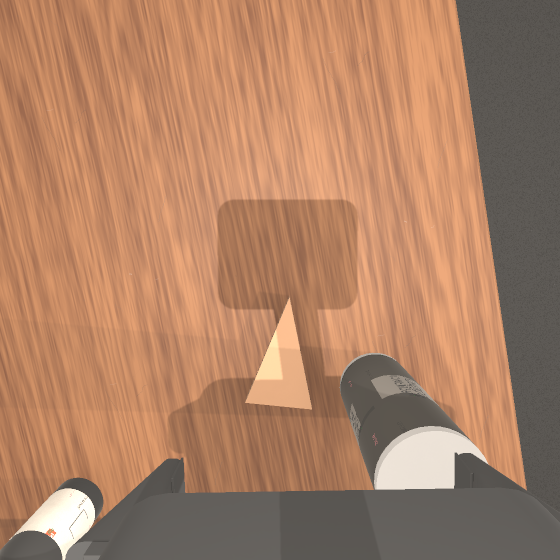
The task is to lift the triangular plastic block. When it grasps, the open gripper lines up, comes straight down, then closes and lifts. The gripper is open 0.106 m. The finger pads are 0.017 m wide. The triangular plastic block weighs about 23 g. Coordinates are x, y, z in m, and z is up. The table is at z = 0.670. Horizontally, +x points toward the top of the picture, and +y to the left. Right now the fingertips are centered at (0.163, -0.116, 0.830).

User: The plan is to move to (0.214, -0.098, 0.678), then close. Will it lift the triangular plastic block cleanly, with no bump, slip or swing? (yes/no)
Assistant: yes

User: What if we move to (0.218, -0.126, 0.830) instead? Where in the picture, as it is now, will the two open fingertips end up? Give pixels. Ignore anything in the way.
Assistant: (207, 343) and (485, 336)

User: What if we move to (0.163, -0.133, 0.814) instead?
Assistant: (234, 457) and (480, 452)
